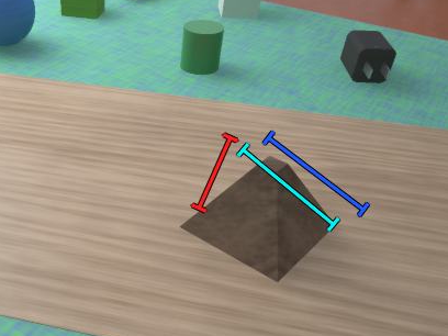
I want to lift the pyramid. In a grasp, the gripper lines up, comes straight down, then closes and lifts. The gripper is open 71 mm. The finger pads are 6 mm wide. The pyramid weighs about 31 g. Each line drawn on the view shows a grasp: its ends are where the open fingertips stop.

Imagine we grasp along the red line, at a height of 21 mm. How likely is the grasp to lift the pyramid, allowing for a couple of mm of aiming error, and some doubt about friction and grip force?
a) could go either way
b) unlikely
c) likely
b
